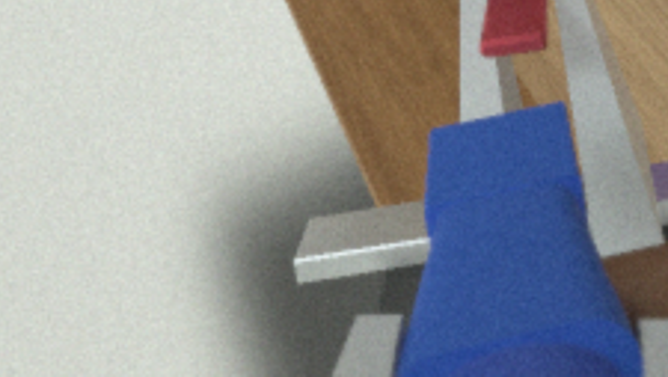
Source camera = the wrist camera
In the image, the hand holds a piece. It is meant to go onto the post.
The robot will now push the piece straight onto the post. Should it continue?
Not yet. Swing the piece's rear end 5.7° to the left, pivoting on its leading end. Move the piece 2.1 mm nearer to the camera. Then guide it straight on.

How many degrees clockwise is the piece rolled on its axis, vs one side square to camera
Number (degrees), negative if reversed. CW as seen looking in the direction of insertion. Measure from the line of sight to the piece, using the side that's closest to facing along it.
-6.0

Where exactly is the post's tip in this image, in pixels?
(513, 47)

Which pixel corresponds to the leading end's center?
(503, 148)

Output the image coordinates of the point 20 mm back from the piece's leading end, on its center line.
(510, 247)

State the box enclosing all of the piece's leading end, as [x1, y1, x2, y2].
[428, 99, 576, 198]

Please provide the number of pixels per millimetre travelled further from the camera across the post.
5.2

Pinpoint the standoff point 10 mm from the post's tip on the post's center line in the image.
(510, 76)

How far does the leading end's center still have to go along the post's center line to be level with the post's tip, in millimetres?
26.8 mm

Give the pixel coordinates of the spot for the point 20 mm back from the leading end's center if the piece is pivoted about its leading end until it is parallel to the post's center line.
(495, 245)

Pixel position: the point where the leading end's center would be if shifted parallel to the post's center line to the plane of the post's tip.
(511, 58)

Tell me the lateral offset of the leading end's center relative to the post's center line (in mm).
2.1
